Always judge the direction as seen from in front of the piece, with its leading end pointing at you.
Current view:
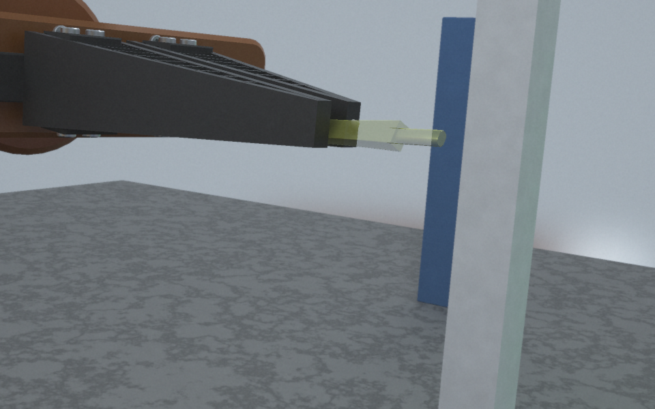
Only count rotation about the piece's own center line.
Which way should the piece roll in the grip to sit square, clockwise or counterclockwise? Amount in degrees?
Counterclockwise, 30°

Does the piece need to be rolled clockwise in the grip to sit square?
No

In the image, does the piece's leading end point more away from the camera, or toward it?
Toward
